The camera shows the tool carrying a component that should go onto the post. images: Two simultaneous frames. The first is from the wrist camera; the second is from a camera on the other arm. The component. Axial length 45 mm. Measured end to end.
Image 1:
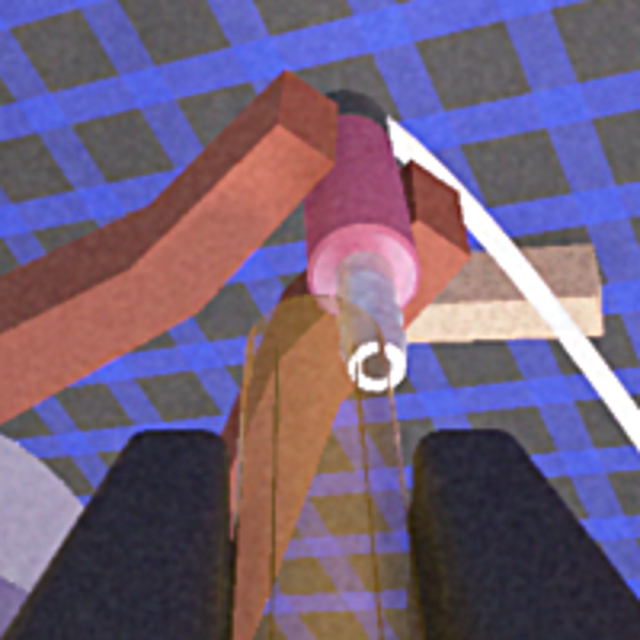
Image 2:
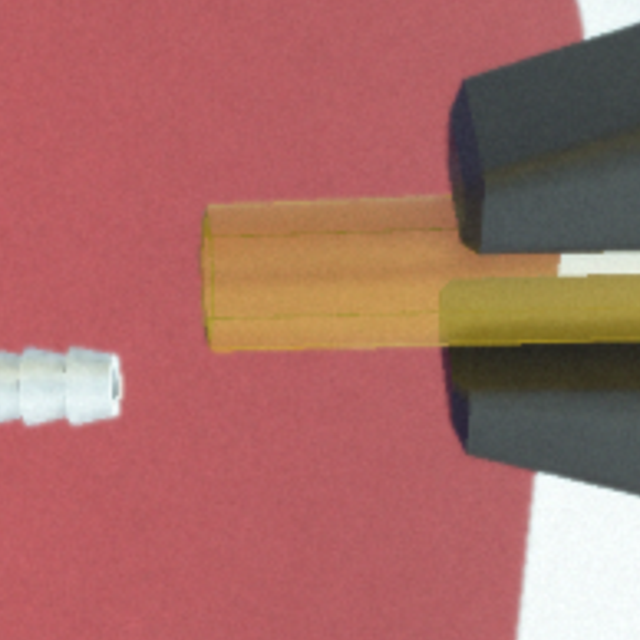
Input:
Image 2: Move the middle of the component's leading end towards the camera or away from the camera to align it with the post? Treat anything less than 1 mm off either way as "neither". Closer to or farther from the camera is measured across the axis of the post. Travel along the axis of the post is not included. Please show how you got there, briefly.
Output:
Image 2: leading end at (207, 278), post at (115, 385)
Image 1: leading end at (316, 354), post at (376, 366)
Let g be the gap along the axis, d the offset away from image 2's camera, and s the offset downward in image 2
s ≈ -8.6 mm
In image 2 it looks 7.6 mm out along the axis: 0.99 g + 0.16 d + 0.01 s = 7.6
In image 1 it looks -1.5 mm out along the axis: 0.6 g - 0.59 d + 0.54 s = -1.5
Solving: g = 7.4 mm, d = 2.2 mm
Answer: towards
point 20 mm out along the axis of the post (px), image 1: (400, 536)
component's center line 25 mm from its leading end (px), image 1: (325, 604)
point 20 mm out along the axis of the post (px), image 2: (365, 383)
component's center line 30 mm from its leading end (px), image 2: (589, 266)
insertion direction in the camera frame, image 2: [-0.99, 0.01, 0.14]
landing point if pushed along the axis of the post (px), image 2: (117, 279)
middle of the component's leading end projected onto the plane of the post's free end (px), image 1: (313, 303)
